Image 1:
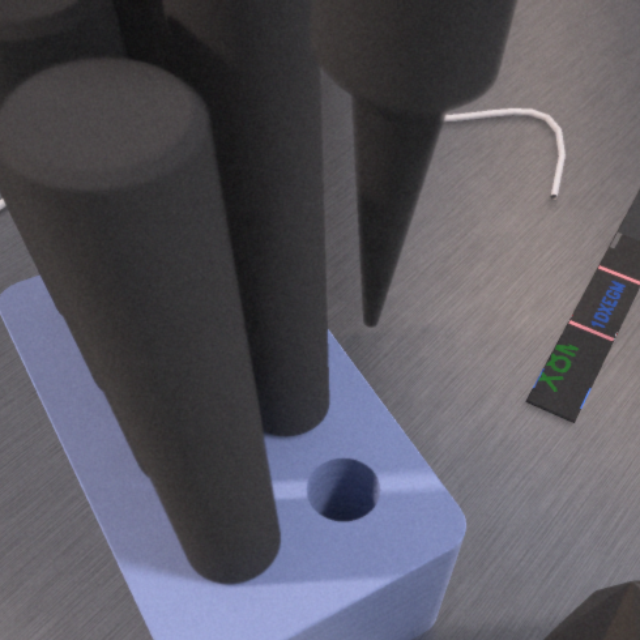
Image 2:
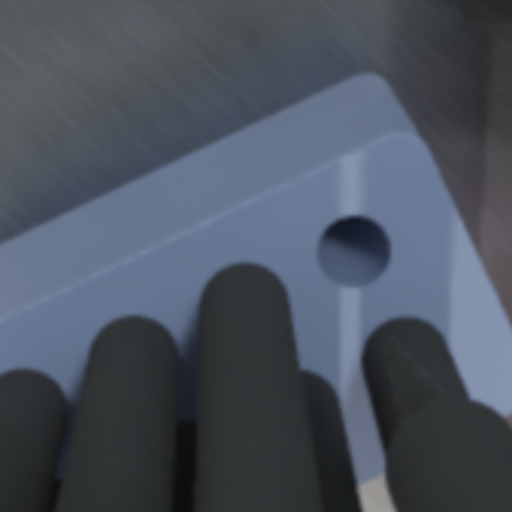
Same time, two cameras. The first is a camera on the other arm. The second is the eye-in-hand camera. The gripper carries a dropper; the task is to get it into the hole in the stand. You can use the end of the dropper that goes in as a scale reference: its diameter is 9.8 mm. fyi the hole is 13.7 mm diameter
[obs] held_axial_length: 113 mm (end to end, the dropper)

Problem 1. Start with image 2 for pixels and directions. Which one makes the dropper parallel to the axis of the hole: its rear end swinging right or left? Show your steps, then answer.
Leading end at (389, 342)
30 mm back along its center line: (441, 444)
If it were straight, that would be at (426, 456)
The difference has a component of 18.0 px right
At about 8.24 px/mm, that's 18.0 / 8.24 = 2.2 mm
Its rear end leans asin(2.2 / 30) = 4° that way, so its leading end points left
Answer: Left

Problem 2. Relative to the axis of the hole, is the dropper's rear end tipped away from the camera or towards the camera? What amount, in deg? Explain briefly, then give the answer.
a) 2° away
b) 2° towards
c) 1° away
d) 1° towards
If it were straight, the dropper would be seen about 27° from end-on
It's seen about 25° from end-on
Its rear end leans 27 - 25 = 2° towards the camera, so its leading end points away from the camera
Answer: b

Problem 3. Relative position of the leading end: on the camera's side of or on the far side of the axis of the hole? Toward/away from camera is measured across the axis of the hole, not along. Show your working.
Image 2: leading end at (389, 342), hole at (354, 251)
Image 1: leading end at (370, 321), hole at (343, 489)
Let g be the gap along the axis, d the offset away from image 2's camera, and s the offset to the right in image 2
s ≈ 1.0 mm
In image 2 it looks 13.5 mm out along the axis: 0.38 g + 0.92 d - 0.01 s = 13.5
In image 1 it looks 22.2 mm out along the axis: 0.5 g - 0.33 d - 0.8 s = 22.2
Solving: g = 43.8 mm, d = -3.4 mm
Answer: Camera's side
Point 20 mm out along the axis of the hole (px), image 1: (343, 426)
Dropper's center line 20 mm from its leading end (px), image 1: (387, 196)
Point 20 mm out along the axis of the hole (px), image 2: (368, 298)
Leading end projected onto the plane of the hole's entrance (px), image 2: (353, 232)
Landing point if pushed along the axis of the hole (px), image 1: (362, 487)
